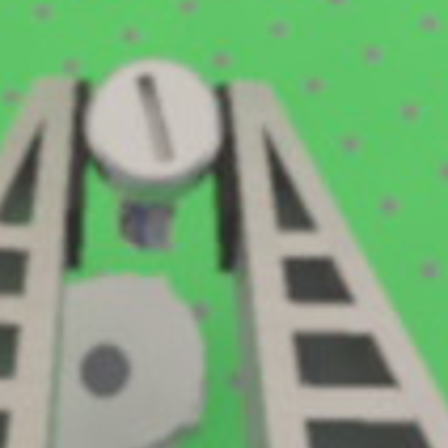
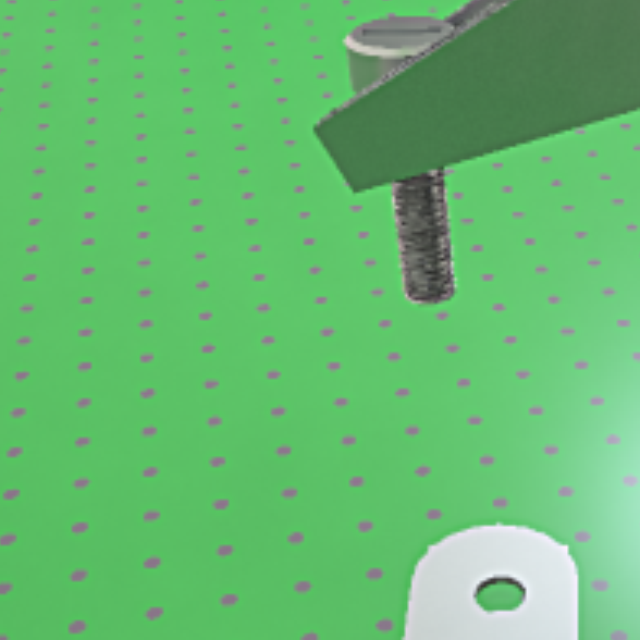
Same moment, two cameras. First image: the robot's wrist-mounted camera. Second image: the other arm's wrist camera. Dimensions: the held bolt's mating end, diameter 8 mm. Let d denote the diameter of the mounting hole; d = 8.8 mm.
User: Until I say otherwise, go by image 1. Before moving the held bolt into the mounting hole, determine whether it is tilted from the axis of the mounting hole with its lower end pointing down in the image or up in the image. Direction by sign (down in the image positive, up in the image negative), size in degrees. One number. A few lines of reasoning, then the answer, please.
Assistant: Lower end at (144, 223)
30 mm back along its center line: (151, 146)
If it were straight, that would be at (128, 157)
The difference has a component of 11.6 px up in the image
At about 8.4 px/mm, that's 11.6 / 8.4 = 1.4 mm
Its top leans asin(1.4 / 30) = 3° that way, so its lower end points down in the image
=> 3
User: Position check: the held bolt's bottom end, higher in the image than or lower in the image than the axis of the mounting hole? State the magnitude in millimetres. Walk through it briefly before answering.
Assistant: Lower end at (144, 223), mounting hole at (104, 370)
Gap along the axis ≈ 52.4 mm
Pushed straight in, it lands at (162, 300)
Its miss has a component of 69.3 px up in the image
Scale that way ≈ 6.12 px/mm
Offset = 69.3 / 6.12 = 11.3 mm
=> 11.3 mm higher
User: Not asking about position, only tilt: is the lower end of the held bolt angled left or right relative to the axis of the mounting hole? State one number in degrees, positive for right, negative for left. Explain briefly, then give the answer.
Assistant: Lower end at (144, 223)
30 mm back along its center line: (151, 146)
If it were straight, that would be at (128, 157)
The difference has a component of 23.1 px right
At about 8.54 px/mm, that's 23.1 / 8.54 = 2.7 mm
Its top leans asin(2.7 / 30) = 5° that way, so its lower end points left
=> -5
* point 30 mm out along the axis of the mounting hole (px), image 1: (87, 339)
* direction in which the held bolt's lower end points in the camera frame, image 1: [-0.02, 0.51, 0.86]
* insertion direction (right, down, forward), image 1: [0.07, 0.47, 0.88]
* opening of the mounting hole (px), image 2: (500, 594)
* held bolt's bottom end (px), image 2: (429, 293)
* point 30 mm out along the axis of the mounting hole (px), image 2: (491, 460)
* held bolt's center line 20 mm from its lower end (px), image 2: (416, 167)
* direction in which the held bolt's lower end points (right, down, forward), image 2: [0.02, 0.80, 0.60]
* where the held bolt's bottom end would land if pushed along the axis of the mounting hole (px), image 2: (453, 544)
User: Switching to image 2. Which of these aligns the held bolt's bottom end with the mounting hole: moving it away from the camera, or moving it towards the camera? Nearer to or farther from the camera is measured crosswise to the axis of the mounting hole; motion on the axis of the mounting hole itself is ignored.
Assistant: towards
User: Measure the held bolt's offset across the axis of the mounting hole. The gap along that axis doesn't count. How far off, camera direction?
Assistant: 13.2 mm too far from the camera.
